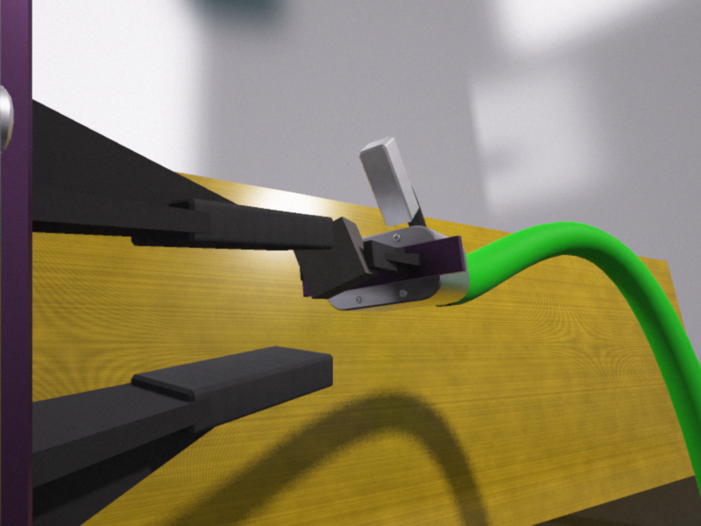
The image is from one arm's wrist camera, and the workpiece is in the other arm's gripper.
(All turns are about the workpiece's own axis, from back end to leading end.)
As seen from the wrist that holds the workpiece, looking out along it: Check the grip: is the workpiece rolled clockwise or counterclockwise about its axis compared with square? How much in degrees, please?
Clockwise, 16°
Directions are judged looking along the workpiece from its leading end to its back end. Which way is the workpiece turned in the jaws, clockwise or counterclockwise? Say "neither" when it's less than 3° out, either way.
Counterclockwise
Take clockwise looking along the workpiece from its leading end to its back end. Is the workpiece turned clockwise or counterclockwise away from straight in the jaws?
Counterclockwise
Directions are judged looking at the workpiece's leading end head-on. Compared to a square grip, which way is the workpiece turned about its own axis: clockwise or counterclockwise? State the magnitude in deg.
Counterclockwise, 16°
